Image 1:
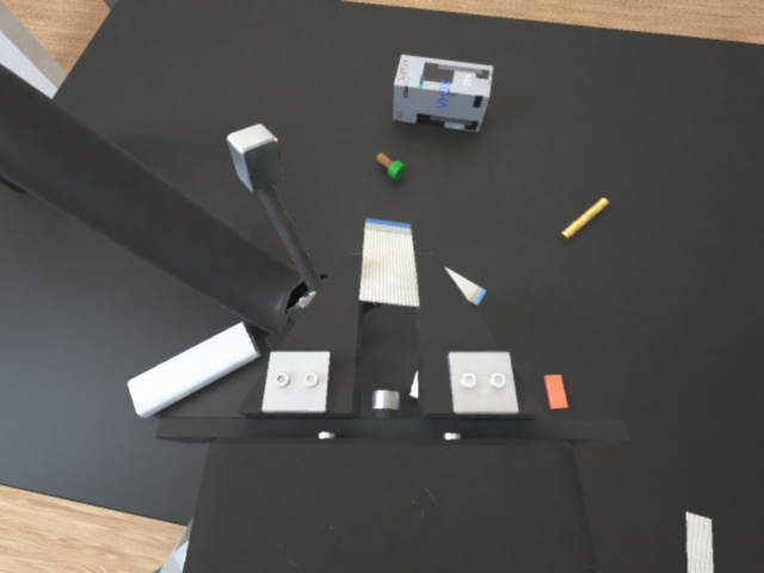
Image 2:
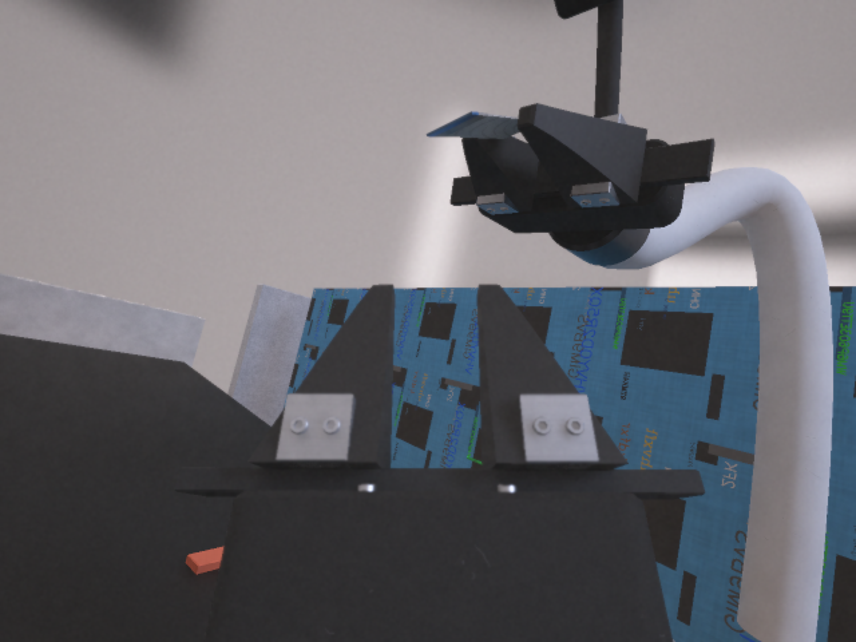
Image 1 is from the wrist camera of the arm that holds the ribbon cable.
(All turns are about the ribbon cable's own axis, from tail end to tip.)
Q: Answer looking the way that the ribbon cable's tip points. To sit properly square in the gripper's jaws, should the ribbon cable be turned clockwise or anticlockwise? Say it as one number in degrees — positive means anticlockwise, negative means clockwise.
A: 9
